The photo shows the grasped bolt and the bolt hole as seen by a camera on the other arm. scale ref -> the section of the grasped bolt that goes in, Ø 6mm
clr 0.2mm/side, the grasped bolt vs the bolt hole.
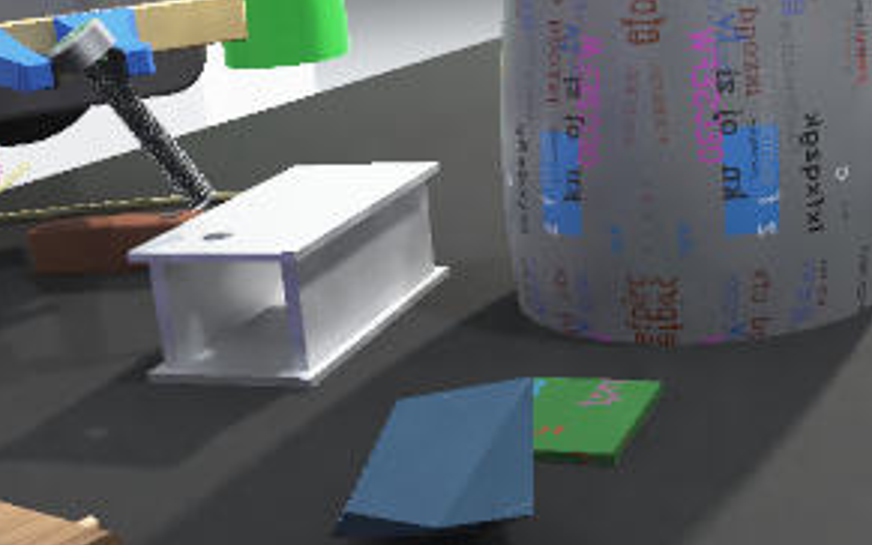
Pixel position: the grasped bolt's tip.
(204, 201)
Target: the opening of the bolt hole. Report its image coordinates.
(217, 236)
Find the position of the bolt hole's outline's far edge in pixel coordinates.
(216, 232)
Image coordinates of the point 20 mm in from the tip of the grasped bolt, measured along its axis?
(137, 118)
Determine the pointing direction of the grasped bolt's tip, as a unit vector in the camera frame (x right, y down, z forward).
[0.57, 0.71, 0.42]
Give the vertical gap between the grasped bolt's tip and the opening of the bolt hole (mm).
5.0 mm
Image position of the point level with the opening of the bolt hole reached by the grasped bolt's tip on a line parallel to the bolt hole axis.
(208, 226)
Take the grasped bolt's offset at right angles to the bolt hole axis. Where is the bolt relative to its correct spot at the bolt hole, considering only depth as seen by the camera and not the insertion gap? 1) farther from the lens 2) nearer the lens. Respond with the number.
1
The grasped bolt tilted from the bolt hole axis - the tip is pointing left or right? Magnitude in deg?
right, 30 degrees
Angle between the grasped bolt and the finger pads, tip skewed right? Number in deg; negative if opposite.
+30
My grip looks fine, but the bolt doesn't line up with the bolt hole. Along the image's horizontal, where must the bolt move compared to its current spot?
To the right of it.
